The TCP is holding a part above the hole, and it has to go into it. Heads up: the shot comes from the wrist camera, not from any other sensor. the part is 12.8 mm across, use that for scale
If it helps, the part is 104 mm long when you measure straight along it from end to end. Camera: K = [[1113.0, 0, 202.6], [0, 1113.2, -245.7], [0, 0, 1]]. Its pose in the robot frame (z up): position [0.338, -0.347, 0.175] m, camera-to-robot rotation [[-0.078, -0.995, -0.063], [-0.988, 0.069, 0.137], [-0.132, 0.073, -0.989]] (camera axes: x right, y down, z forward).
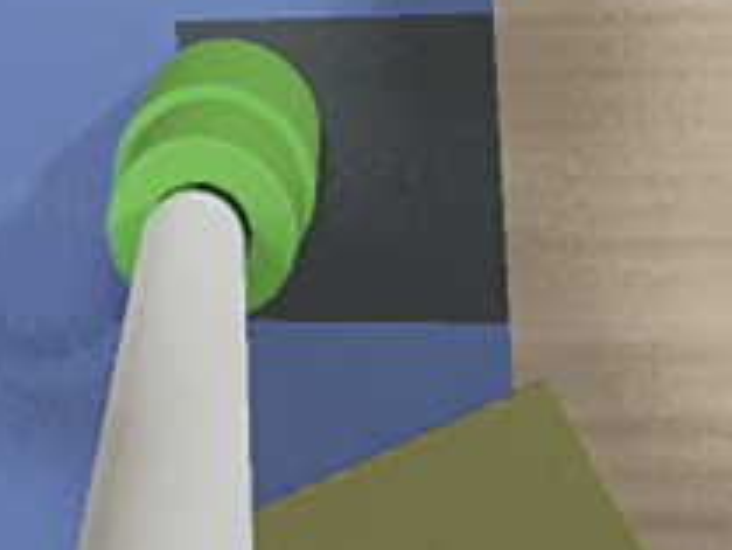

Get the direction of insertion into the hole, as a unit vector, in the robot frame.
[0.00, 0.00, -1.00]
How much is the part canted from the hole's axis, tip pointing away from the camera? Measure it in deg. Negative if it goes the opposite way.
8
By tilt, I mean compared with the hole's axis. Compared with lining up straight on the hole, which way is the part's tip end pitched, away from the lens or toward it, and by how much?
Away from the lens, 8°
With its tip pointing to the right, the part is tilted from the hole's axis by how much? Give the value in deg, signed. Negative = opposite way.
-4
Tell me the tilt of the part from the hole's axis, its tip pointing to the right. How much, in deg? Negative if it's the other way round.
-4
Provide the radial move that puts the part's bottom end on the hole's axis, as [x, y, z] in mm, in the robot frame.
[-1.9, 0.1, 0.0]
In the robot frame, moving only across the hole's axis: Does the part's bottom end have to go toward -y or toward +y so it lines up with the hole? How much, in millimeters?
0.1 mm +y
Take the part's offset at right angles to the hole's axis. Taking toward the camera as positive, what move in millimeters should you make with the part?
-1.8 mm
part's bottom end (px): [192, 242]
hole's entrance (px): [200, 231]
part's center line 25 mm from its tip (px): [184, 337]
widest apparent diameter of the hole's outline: 105 px
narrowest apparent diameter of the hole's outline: 97 px
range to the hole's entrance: 16.0 cm
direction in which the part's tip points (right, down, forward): [0.03, 0.04, 1.00]
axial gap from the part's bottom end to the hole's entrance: 6.4 mm
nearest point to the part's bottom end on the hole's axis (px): [193, 256]
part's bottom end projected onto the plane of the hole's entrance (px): [199, 218]
